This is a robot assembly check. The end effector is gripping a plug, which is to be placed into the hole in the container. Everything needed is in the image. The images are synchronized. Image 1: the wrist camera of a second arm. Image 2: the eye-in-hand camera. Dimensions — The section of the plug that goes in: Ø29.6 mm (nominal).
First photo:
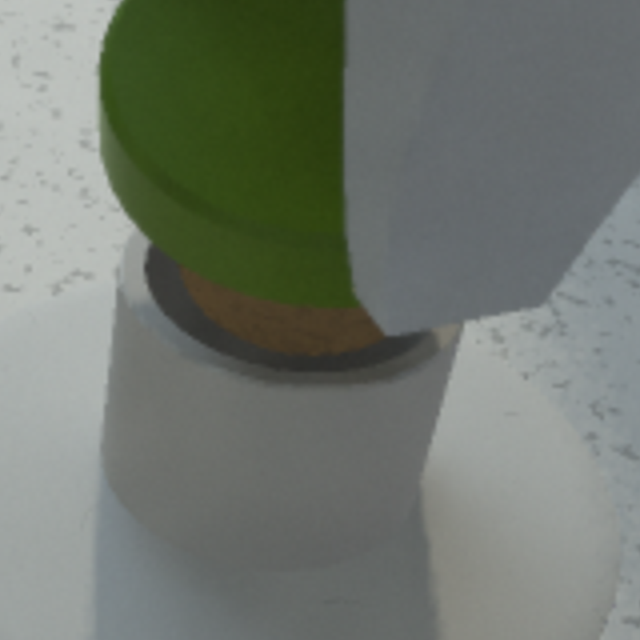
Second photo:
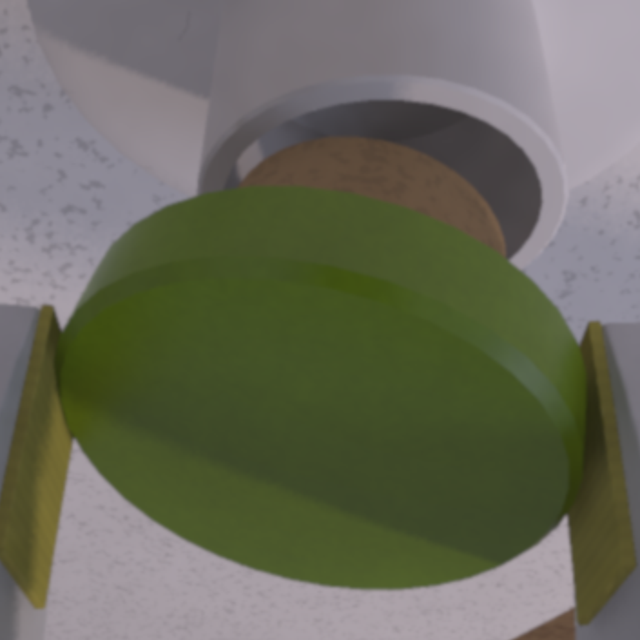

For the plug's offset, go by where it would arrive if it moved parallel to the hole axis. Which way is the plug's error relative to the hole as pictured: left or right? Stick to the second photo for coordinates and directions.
Left
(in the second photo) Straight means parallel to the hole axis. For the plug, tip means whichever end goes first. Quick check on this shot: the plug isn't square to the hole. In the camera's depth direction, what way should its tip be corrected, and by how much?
Toward the camera, 10°
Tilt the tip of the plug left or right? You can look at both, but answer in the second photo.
Left
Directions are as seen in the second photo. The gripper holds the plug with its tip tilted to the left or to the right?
The tip is tilted to the right.
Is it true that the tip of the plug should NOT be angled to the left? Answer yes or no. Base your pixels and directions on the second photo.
no
